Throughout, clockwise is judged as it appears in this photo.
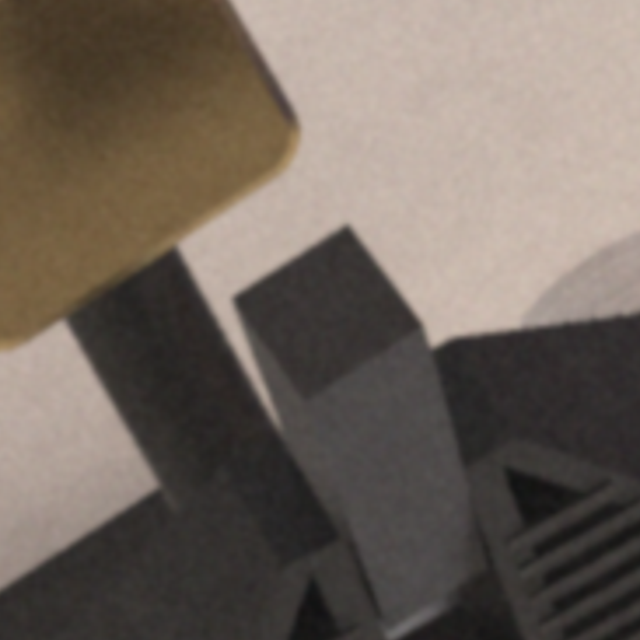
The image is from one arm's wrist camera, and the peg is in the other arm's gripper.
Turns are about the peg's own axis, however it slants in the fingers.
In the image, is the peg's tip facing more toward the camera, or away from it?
toward
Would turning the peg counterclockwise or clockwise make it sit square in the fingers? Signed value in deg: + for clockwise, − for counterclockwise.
4
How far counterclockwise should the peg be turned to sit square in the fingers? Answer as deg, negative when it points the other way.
-4
